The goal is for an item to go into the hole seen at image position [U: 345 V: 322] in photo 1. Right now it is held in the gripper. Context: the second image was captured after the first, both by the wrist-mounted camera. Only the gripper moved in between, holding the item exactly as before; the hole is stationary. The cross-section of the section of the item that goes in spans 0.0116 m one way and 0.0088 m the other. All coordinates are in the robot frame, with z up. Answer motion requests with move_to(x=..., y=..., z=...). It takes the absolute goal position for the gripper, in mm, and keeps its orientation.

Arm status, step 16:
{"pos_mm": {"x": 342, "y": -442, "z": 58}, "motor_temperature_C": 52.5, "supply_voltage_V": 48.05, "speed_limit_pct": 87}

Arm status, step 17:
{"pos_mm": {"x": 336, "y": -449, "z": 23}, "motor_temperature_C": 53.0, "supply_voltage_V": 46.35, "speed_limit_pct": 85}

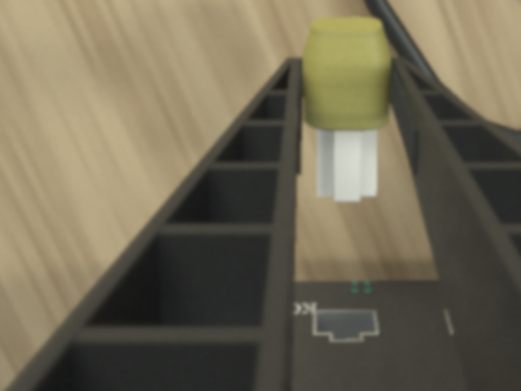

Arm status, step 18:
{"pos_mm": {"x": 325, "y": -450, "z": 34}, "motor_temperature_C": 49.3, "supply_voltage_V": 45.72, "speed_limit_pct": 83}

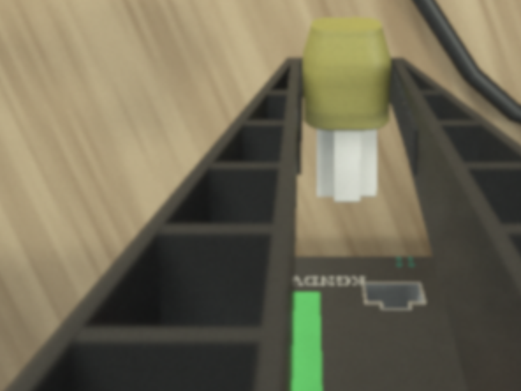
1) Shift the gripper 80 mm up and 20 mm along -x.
move_to(x=305, y=-450, z=114)

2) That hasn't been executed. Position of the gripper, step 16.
{"x": 342, "y": -442, "z": 58}
